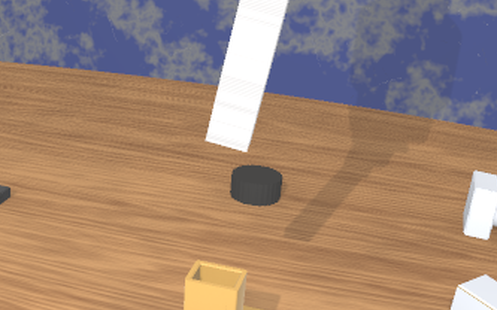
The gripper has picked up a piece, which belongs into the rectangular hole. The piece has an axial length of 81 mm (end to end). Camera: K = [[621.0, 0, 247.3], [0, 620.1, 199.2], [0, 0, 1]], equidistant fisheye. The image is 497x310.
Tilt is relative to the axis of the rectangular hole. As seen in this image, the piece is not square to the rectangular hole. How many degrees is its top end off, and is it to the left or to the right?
9 degrees, to the right
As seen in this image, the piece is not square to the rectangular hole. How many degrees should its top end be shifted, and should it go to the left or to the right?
9 degrees, to the left
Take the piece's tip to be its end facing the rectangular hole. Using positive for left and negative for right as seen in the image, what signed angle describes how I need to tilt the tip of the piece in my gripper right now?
-9°
